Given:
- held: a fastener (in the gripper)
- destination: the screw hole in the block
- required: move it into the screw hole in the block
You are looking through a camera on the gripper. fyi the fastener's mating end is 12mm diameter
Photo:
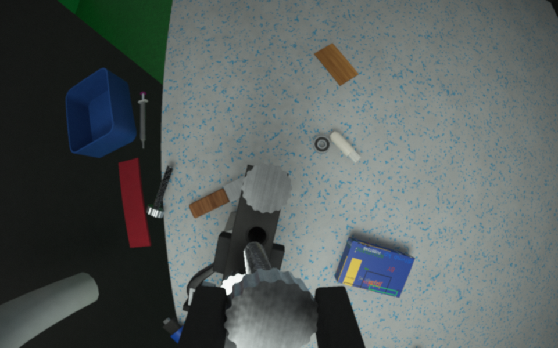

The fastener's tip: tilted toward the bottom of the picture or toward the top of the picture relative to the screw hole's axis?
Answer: up

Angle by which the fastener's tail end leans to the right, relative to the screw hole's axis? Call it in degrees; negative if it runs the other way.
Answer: 7

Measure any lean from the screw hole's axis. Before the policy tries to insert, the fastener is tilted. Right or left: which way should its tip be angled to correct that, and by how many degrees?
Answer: Right, 7 degrees

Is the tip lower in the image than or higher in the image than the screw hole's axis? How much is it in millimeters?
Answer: lower, 4 mm

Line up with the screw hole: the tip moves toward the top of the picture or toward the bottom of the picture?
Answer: up
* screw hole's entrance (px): [256, 236]
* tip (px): [254, 251]
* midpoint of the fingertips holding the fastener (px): [270, 302]
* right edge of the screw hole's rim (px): [266, 236]
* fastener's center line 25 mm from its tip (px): [257, 265]
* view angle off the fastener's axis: 17 degrees
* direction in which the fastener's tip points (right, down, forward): [-0.16, 0.01, 0.99]
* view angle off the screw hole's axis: 9 degrees

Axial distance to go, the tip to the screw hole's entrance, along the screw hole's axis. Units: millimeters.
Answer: Can't tell exactly from nearly end-on: probably 26 to 46 mm. A side view would settle it.
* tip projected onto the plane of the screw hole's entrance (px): [257, 242]
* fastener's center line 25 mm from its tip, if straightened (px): [251, 261]
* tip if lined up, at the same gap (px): [254, 244]
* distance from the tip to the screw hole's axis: 4 mm
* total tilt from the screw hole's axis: 8 degrees
